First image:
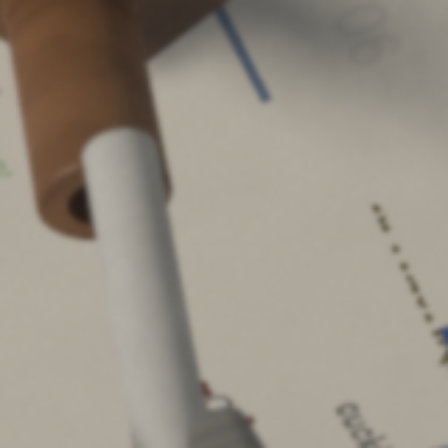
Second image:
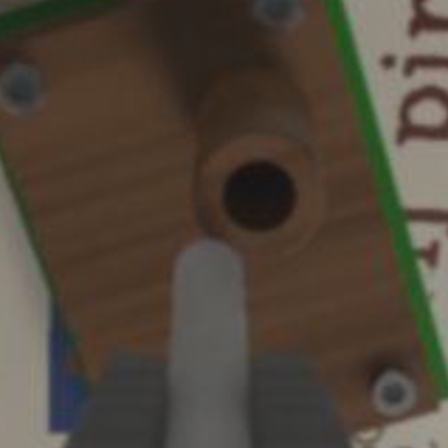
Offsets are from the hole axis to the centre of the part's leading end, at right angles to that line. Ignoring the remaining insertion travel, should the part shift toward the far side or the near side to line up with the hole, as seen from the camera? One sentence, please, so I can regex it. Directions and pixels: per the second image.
It should shift toward the near side.

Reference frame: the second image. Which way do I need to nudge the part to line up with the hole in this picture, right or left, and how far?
Right, 5.8 mm

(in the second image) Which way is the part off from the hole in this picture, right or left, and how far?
Left, 5.8 mm

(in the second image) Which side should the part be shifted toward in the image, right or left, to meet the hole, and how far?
Right, 5.8 mm
